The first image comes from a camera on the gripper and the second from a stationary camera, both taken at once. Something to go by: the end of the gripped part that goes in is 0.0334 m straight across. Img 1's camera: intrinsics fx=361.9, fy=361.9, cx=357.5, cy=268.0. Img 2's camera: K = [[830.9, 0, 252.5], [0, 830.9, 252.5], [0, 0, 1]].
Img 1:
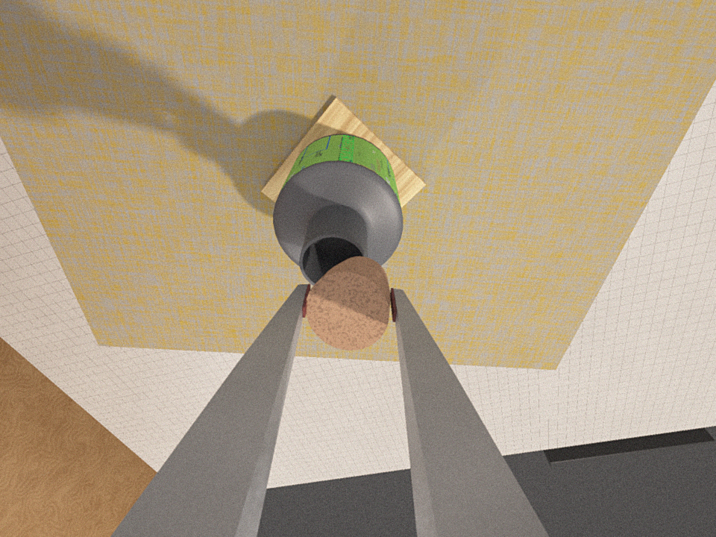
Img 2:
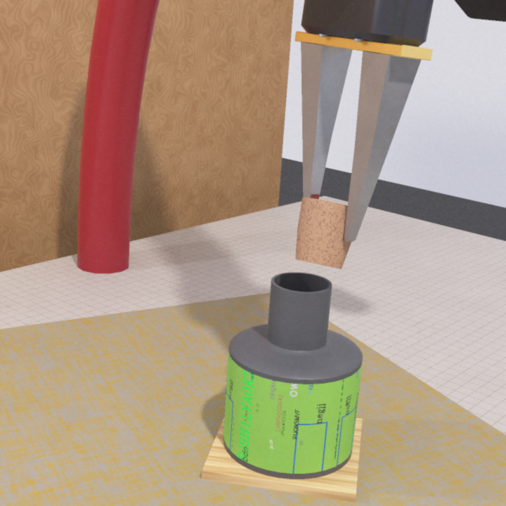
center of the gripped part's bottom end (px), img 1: (360, 282)
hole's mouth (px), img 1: (333, 264)
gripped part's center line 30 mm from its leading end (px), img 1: (349, 306)
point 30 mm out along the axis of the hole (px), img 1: (329, 299)
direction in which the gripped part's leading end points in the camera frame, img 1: [0.17, -0.30, 0.94]
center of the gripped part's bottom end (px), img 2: (318, 264)
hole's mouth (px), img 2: (301, 282)
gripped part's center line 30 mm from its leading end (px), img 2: (328, 214)
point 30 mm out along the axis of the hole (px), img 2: (305, 235)
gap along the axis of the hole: 16 mm
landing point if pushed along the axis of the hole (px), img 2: (315, 290)
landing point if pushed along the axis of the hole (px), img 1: (360, 265)
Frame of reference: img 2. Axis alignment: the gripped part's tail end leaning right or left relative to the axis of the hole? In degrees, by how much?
right, 7.0°
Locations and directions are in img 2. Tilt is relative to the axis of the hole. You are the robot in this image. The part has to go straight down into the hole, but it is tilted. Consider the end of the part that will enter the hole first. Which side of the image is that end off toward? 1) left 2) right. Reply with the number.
1
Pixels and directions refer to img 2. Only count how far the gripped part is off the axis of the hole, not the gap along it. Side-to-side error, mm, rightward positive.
9 mm
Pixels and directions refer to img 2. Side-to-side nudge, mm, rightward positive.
-9 mm
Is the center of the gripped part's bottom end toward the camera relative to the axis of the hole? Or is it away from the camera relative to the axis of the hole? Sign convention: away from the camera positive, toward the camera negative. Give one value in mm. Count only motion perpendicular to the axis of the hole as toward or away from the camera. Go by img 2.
-12
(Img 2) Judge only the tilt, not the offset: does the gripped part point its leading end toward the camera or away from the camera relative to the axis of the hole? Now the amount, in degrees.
toward, 17.3°
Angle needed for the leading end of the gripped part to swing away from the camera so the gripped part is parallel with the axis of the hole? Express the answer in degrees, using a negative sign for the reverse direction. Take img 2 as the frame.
+17.3
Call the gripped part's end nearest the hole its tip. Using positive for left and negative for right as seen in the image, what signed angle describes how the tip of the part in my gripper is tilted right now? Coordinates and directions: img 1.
-10.1°
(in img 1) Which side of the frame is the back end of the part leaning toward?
Left
